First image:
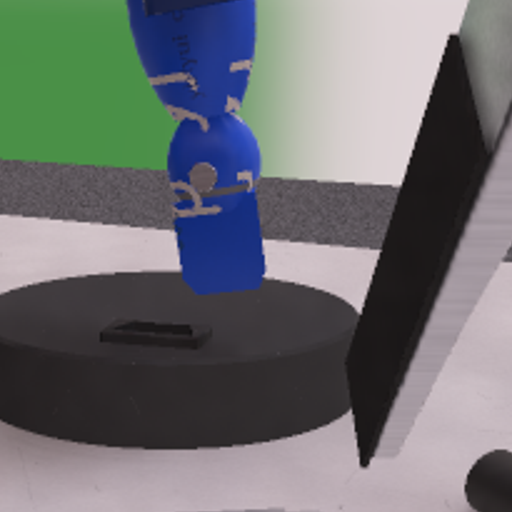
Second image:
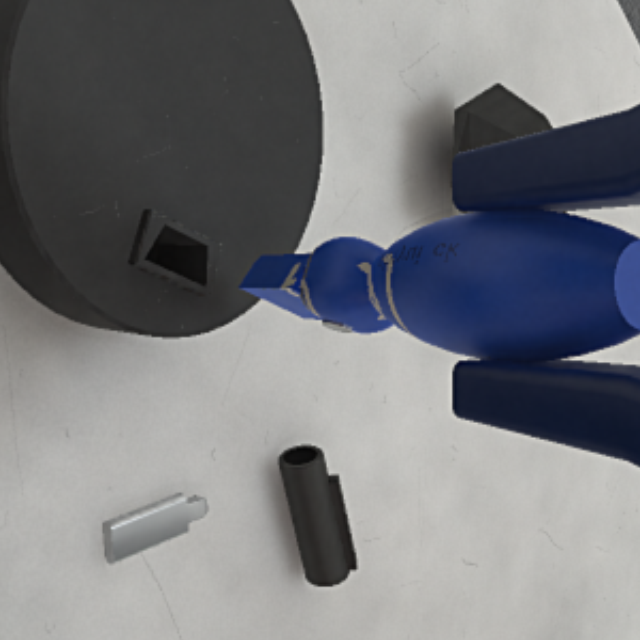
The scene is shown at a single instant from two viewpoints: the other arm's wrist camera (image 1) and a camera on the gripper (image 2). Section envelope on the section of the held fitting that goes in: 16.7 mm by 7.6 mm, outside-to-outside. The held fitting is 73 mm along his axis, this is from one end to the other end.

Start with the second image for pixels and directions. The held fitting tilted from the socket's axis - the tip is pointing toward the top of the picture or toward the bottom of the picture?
down
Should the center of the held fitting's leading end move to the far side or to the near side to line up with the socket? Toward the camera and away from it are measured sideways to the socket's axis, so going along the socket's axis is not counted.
near side
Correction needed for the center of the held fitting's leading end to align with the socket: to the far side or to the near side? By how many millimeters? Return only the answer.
near side, 14.6 mm
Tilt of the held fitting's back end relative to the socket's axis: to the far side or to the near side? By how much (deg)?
near side, 10 deg
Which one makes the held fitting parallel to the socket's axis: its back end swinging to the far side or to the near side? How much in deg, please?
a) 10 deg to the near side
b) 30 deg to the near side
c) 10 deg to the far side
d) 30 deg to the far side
c
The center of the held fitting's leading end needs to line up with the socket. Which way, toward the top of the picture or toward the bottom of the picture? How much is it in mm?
up, 5.0 mm
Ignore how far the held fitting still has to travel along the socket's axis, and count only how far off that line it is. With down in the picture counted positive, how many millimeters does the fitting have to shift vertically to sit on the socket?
-5.0 mm
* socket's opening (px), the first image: [156, 327]
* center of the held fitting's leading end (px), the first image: [232, 288]
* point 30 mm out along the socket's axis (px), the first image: [157, 176]
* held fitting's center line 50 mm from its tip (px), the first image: [193, 22]
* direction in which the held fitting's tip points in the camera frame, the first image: [0.18, 0.95, 0.27]
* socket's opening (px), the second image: [181, 254]
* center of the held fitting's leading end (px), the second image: [266, 285]
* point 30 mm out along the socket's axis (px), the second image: [303, 259]
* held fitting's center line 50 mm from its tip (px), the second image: [482, 285]
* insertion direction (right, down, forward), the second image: [-0.61, -0.06, 0.79]
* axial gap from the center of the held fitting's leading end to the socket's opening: 9.1 mm
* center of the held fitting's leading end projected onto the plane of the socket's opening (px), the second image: [233, 282]
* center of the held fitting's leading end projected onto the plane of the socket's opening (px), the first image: [230, 334]
